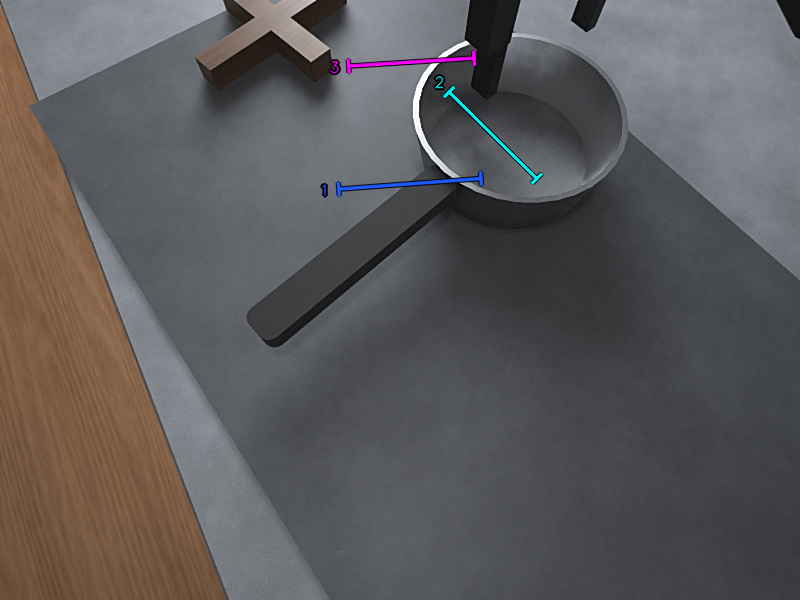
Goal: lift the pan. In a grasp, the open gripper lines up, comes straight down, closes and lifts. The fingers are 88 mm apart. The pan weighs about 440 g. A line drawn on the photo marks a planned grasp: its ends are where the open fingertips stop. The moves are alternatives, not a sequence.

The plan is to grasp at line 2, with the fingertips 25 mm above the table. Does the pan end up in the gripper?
No

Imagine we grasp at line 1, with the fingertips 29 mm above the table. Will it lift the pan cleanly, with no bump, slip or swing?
No

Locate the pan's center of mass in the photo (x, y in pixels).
(498, 150)
